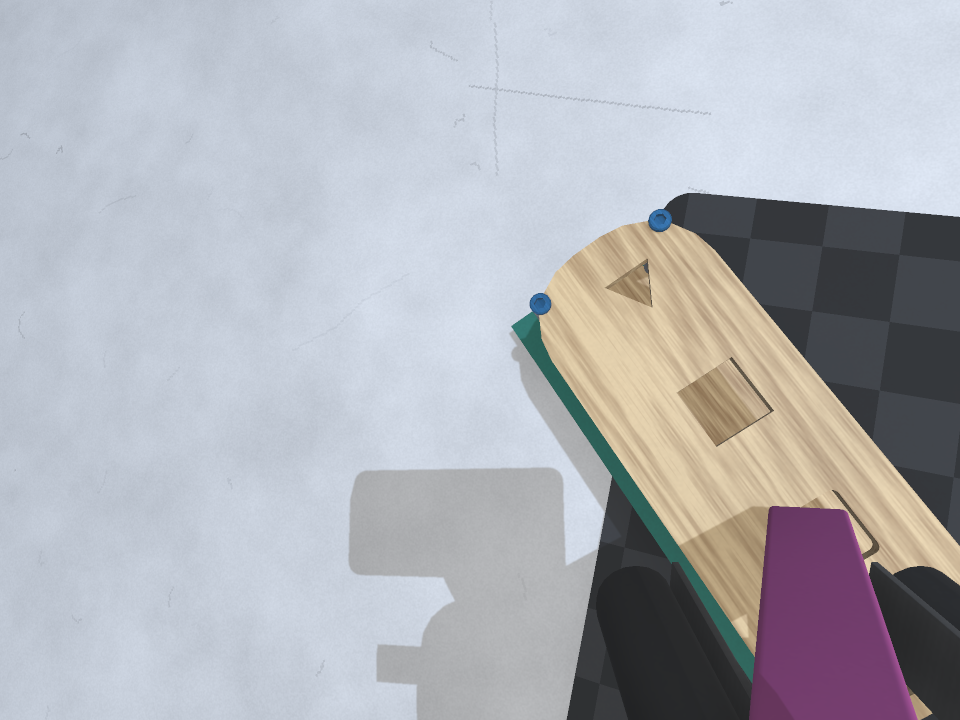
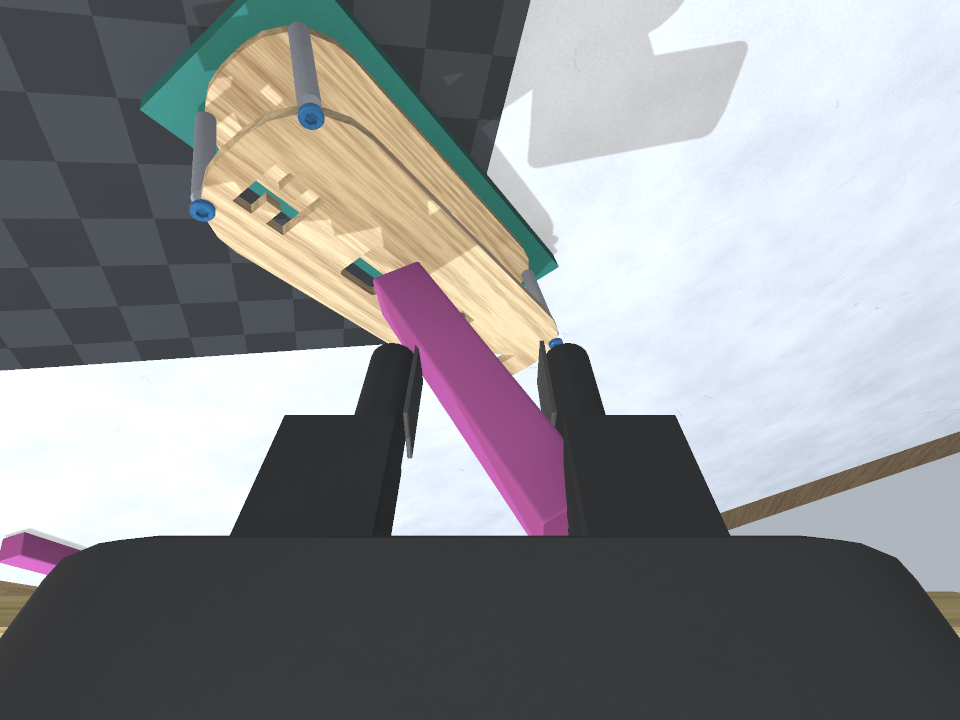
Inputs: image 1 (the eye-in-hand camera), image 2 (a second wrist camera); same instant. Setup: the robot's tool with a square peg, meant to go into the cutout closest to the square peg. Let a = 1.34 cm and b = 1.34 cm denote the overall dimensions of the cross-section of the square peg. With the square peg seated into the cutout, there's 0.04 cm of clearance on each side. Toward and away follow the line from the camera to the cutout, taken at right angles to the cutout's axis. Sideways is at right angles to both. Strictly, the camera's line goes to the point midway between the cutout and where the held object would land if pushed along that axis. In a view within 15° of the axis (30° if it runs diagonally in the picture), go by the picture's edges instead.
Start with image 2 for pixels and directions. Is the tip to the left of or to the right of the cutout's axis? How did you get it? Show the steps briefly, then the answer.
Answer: Tip at (400, 288), cutout at (376, 271)
Gap along the axis ≈ 7.9 mm
Pushed straight in, it lands at (395, 268)
Its miss has a component of 19.8 px to the right
Scale that way ≈ 3.65 px/mm
Offset = 19.8 / 3.65 = 5.4 mm
So: Right

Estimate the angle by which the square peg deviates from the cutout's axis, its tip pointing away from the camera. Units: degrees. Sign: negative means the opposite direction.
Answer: 10

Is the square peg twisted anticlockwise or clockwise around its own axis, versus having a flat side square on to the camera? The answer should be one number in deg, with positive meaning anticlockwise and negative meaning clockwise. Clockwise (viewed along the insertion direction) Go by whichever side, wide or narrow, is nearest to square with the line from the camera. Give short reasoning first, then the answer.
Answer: Across its tip, its midline runs from (378, 297) to (421, 280)
Square to the camera, that would run from (381, 302) to (419, 275)
So it's rolled about 18° clockwise
So: -18

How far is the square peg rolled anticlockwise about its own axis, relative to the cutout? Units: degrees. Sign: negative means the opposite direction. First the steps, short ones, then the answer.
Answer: Across its tip, its midline runs from (378, 297) to (421, 280)
Matched to the cutout, that would run from (384, 305) to (416, 271)
So it's rolled about 32° clockwise
So: -32

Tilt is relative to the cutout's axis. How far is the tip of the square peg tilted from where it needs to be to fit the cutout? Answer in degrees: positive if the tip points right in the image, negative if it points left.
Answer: -15°

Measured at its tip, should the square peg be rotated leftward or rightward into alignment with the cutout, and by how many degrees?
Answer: Rightward, 15°
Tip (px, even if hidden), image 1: (809, 541)
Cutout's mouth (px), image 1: (826, 535)
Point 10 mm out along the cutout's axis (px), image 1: (845, 544)
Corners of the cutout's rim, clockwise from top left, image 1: (773, 523), (834, 487), (882, 549), (819, 585)
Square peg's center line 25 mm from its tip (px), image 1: (815, 595)
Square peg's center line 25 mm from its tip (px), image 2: (440, 343)
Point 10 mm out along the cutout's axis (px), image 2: (381, 298)
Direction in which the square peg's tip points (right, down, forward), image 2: [-0.48, -0.61, 0.63]
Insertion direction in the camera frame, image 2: [-0.25, -0.80, 0.55]
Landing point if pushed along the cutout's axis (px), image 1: (797, 534)
